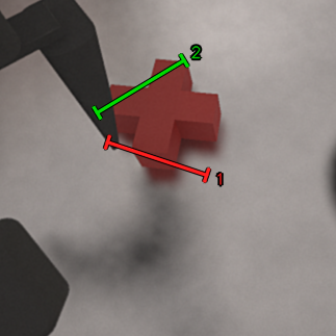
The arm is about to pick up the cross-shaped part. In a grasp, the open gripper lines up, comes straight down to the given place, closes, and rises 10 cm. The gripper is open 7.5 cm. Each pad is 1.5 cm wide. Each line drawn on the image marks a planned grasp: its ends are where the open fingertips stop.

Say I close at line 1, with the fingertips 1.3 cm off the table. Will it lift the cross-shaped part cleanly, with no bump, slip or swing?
Yes
